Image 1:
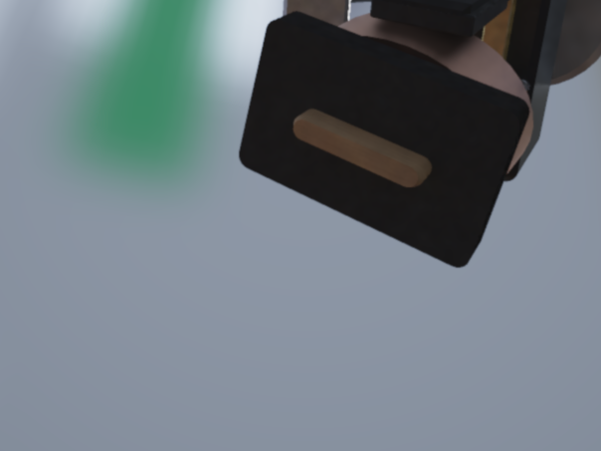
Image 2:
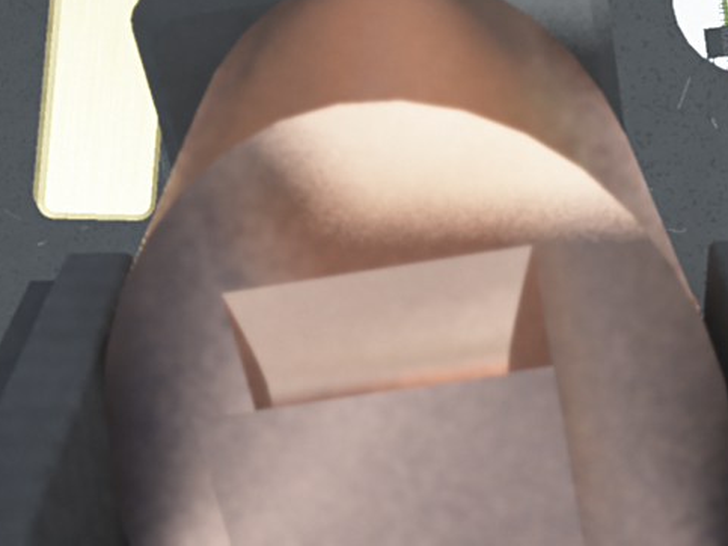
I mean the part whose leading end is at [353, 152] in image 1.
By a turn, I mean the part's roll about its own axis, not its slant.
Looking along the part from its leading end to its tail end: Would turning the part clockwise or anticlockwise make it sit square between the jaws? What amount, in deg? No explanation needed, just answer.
anticlockwise, 9.1°
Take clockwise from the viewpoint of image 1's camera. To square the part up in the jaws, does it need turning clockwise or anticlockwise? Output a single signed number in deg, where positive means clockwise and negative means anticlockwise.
-9.1
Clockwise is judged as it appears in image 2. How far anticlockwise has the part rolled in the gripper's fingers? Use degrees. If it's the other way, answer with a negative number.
9.1
